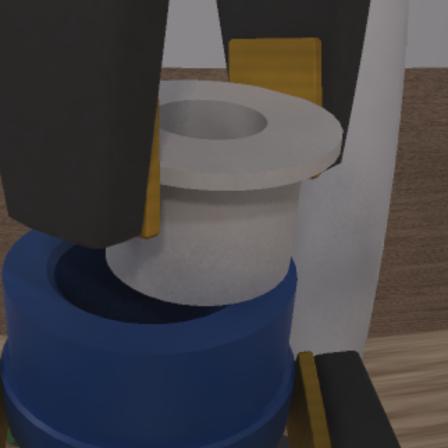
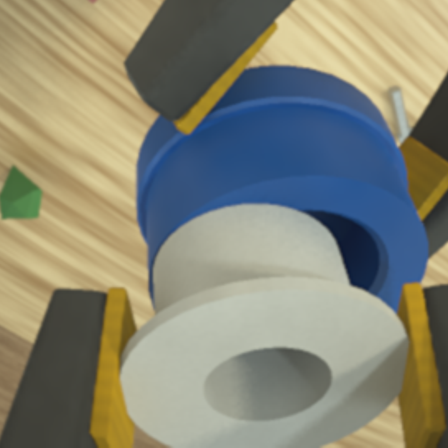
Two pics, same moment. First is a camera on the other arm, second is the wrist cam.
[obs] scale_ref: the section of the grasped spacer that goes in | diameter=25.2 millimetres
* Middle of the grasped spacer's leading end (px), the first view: [197, 253]
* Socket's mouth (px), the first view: [149, 265]
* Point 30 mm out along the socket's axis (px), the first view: [154, 48]
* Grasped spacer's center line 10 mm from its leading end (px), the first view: [203, 189]
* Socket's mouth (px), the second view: [291, 280]
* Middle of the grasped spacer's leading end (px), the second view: [247, 273]
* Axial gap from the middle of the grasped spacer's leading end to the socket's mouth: 0.6 mm
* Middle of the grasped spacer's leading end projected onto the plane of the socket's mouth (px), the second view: [246, 270]
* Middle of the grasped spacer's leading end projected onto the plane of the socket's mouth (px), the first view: [197, 257]
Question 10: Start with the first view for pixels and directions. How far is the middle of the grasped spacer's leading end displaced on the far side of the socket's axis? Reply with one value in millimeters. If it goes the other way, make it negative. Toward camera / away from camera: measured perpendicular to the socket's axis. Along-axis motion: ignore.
2.5
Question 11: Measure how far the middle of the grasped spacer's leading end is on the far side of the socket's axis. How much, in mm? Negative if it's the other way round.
2.5
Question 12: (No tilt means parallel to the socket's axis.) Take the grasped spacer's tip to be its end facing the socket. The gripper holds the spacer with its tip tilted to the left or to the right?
The tip is tilted to the left.
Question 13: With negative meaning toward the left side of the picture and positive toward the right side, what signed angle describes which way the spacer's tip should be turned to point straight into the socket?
+2°
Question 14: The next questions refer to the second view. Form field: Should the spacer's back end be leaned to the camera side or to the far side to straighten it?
The back end should be leaned 2° to the far side.
